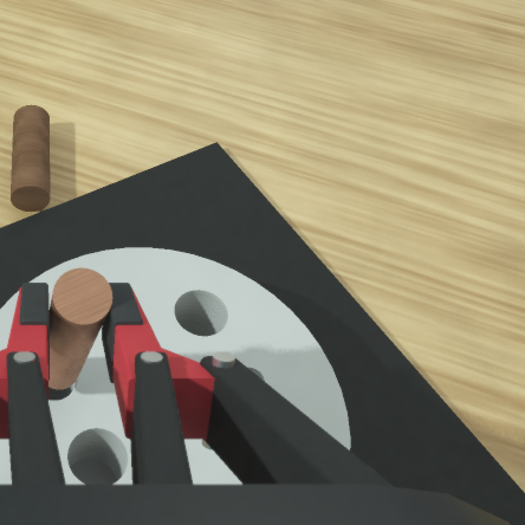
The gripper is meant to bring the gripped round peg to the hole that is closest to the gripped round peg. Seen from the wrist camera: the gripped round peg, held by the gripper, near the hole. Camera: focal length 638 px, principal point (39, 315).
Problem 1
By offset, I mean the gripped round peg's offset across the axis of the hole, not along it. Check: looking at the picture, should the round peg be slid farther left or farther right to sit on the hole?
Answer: Farther left
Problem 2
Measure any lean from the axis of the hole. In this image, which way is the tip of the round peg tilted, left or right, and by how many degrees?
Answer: Left, 3 degrees
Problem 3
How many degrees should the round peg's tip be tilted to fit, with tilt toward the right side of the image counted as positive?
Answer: 3°
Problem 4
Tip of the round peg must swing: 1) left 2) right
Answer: 2
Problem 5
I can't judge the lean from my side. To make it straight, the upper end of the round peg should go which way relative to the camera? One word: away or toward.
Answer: away
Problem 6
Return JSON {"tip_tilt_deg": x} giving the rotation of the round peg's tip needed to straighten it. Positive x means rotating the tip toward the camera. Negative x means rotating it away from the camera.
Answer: {"tip_tilt_deg": 11}
